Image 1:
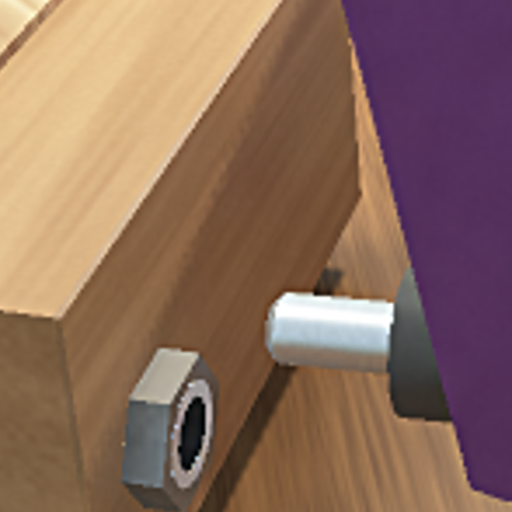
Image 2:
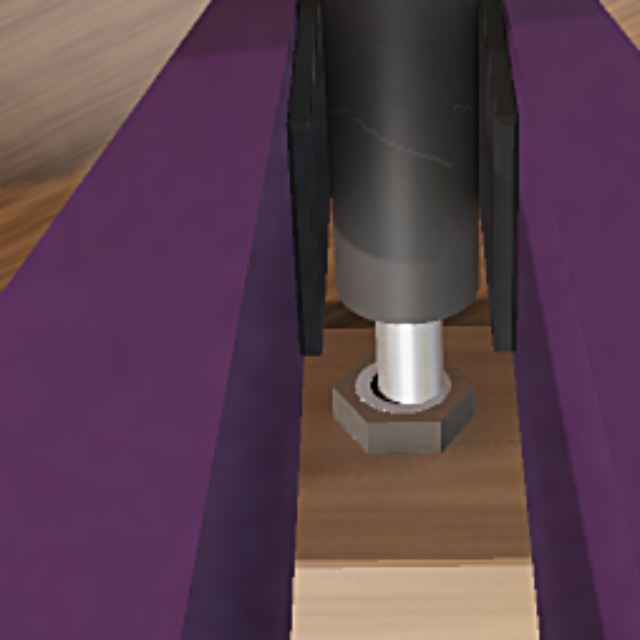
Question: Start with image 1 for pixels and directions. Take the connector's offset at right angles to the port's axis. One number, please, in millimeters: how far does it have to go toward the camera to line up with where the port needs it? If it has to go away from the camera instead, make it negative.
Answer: -8.9 mm
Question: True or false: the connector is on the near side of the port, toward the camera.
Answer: True
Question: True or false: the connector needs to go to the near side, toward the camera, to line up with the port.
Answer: False
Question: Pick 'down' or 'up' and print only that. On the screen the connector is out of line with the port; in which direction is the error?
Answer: up
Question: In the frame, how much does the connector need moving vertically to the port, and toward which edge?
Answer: 9.2 mm, toward the bottom edge
